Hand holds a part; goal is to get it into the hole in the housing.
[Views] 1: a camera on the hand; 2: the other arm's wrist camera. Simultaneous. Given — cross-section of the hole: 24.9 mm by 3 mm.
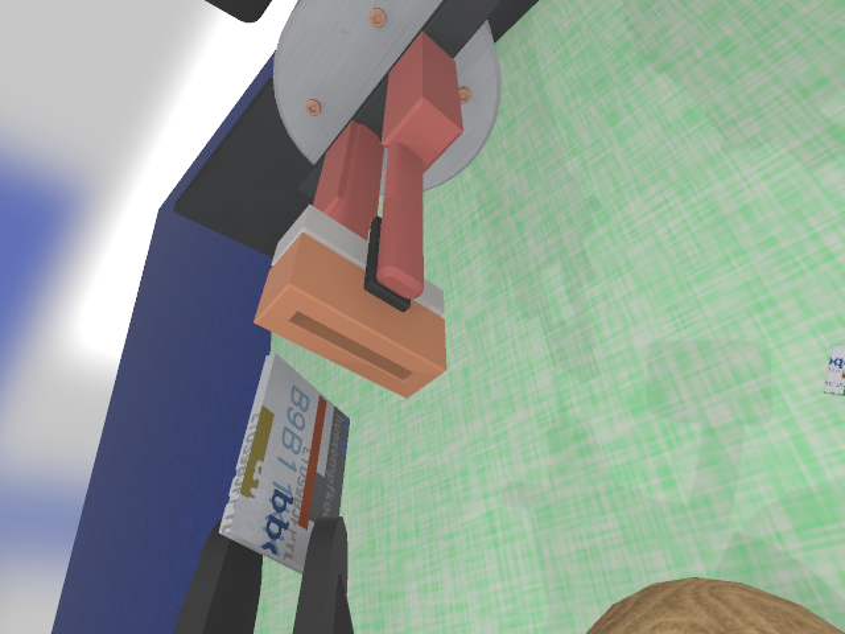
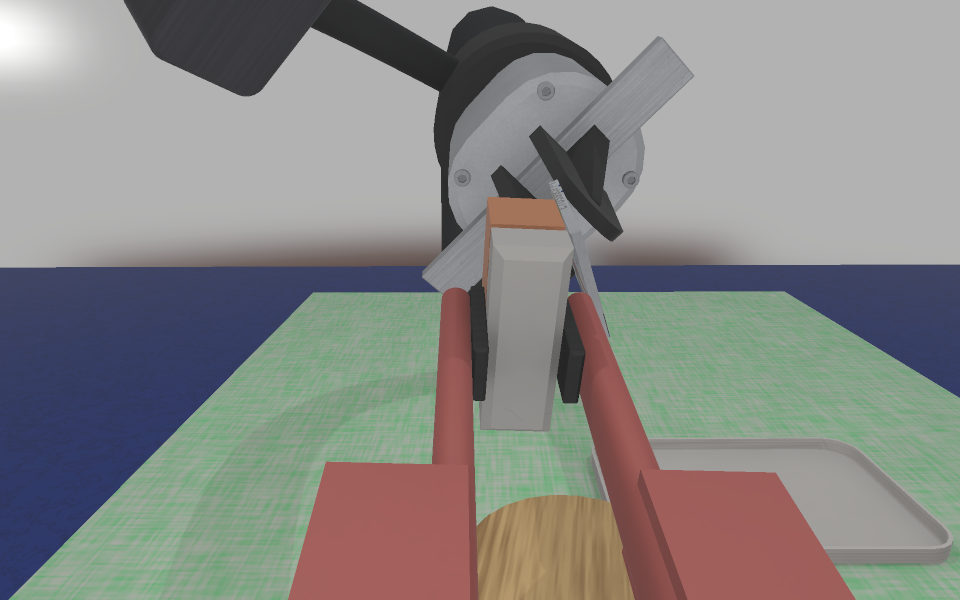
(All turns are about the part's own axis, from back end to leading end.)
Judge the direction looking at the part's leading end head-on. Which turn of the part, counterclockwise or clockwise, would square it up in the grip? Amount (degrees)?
28 deg counterclockwise
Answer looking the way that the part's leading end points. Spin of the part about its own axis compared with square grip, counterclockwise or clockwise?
Counterclockwise
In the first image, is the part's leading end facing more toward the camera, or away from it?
Away
